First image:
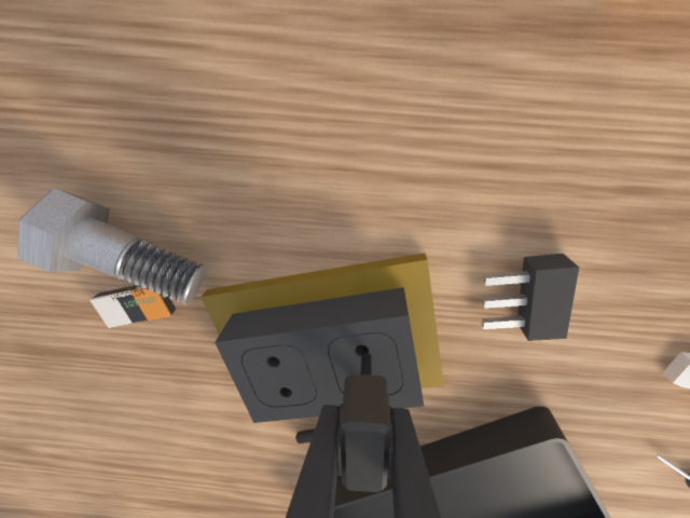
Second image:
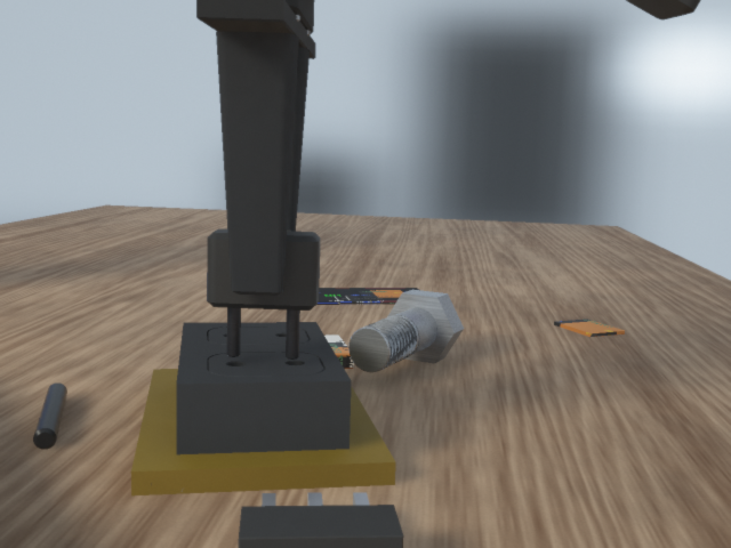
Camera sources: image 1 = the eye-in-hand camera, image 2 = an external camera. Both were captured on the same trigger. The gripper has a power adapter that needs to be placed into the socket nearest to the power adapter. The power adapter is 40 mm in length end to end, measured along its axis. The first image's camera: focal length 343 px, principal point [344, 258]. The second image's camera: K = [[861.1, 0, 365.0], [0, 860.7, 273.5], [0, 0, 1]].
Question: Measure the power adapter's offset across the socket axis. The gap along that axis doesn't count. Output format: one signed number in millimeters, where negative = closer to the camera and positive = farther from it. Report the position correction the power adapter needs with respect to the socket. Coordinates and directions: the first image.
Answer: -0.9
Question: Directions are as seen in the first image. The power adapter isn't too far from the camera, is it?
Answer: Yes, it is.
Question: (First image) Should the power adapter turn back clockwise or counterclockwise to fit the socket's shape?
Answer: counterclockwise
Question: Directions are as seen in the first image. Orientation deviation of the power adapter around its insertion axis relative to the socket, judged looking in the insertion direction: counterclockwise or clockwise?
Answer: clockwise
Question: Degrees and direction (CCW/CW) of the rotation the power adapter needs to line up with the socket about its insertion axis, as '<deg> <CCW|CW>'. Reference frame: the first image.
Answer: 12 CCW
